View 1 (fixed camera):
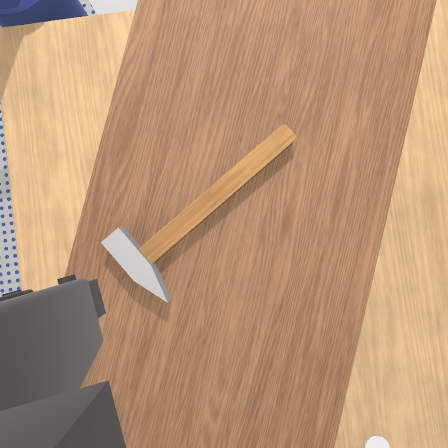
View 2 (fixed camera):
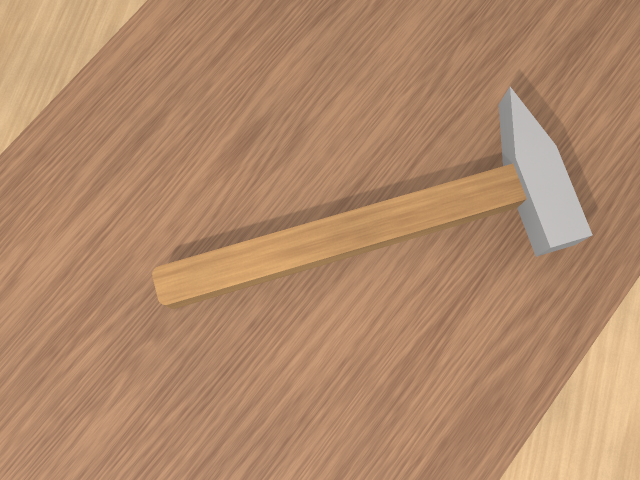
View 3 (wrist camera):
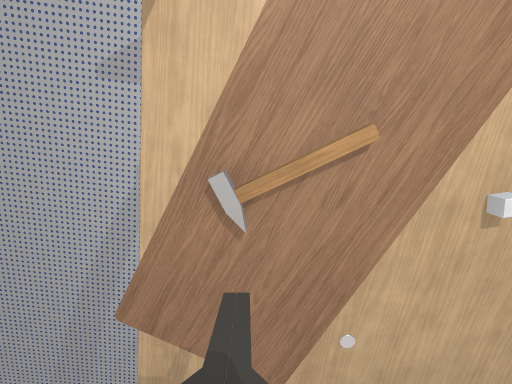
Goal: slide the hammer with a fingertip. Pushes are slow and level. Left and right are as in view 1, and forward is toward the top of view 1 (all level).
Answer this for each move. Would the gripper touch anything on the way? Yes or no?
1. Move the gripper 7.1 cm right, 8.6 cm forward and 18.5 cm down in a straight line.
Yes
